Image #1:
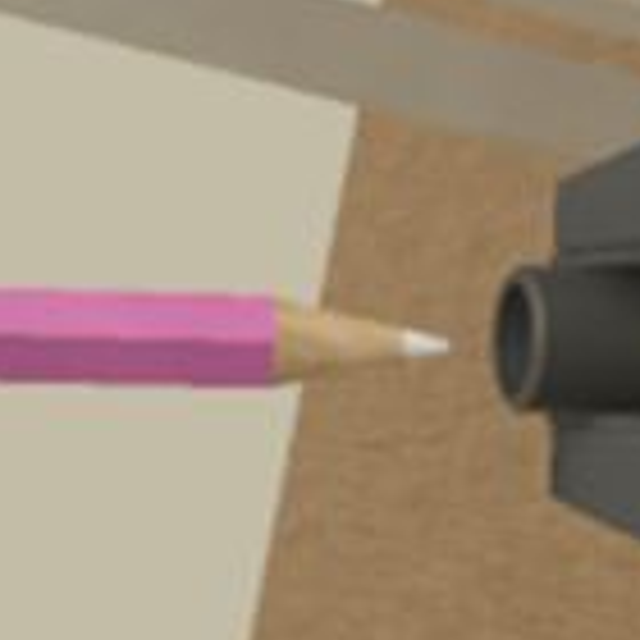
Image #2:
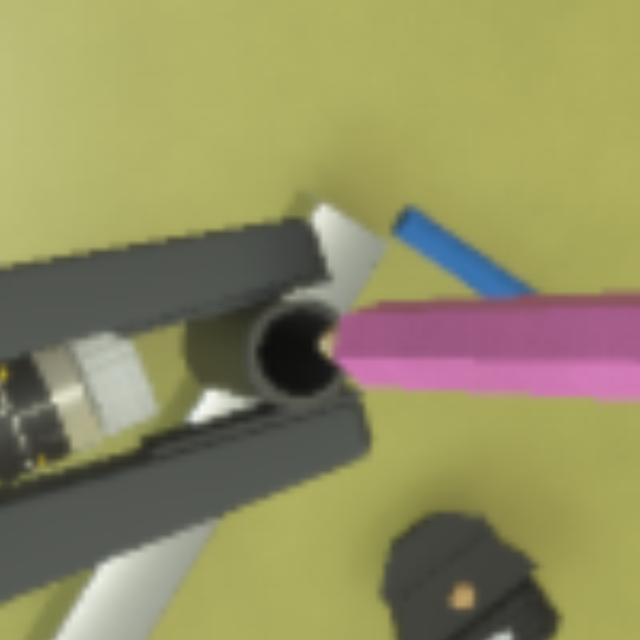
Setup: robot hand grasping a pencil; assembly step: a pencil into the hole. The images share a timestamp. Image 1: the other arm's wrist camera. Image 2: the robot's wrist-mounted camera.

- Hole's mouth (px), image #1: x=513, y=339
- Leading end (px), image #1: x=446, y=347
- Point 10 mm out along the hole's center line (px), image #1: x=400, y=337
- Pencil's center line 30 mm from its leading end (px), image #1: x=96, y=338
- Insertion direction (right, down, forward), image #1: [0.98, 0.01, 0.18]
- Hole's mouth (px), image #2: x=300, y=352
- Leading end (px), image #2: x=322, y=343
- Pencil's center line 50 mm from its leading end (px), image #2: x=505, y=344
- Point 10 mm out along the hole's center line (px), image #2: x=320, y=355
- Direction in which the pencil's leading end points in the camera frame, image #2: [-0.36, -0.03, 0.93]
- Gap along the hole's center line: 5 mm
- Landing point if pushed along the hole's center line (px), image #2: x=312, y=342
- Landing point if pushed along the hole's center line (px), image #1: x=507, y=347
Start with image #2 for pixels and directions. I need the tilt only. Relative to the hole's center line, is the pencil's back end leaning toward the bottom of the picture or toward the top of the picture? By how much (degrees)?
Up, 1°
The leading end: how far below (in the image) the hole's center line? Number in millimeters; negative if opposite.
-1
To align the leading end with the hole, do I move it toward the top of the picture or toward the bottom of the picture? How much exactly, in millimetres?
Down, 1 mm
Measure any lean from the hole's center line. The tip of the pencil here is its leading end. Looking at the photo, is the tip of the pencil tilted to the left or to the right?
To the left.
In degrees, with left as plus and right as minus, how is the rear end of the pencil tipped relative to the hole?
-7°
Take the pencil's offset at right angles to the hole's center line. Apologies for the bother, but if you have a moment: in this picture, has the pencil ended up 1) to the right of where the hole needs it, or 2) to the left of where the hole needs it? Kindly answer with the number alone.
1
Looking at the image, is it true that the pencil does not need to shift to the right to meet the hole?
Yes
